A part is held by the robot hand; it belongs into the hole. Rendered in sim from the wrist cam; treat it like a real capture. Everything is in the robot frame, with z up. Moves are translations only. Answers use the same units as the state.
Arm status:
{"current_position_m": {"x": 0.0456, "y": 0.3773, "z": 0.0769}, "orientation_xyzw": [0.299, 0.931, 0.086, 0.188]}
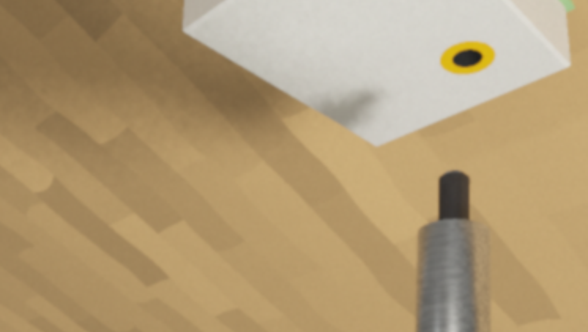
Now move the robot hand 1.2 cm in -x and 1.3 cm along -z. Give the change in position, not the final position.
{"x": -0.0120, "y": 0.0000, "z": -0.0130}
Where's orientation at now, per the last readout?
[0.299, 0.931, 0.086, 0.188]
